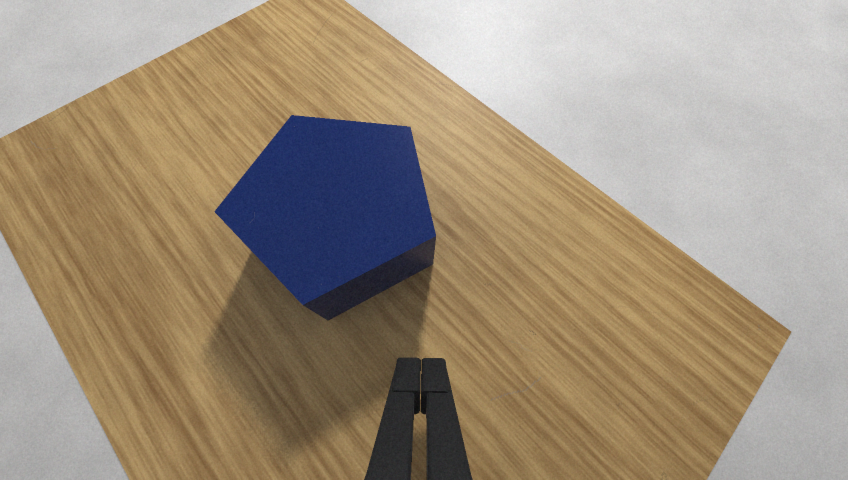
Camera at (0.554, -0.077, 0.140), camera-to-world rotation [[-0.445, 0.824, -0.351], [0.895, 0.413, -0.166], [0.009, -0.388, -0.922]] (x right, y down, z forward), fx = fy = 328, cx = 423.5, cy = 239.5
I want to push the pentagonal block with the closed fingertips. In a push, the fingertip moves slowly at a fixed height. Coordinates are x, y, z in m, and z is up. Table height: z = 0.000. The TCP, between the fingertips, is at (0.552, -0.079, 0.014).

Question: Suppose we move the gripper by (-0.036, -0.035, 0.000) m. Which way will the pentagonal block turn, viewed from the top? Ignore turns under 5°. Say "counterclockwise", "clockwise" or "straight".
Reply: counterclockwise

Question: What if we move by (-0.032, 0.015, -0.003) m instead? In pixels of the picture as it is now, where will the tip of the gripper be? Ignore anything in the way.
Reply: (491, 308)

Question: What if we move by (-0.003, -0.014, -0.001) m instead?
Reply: (390, 343)
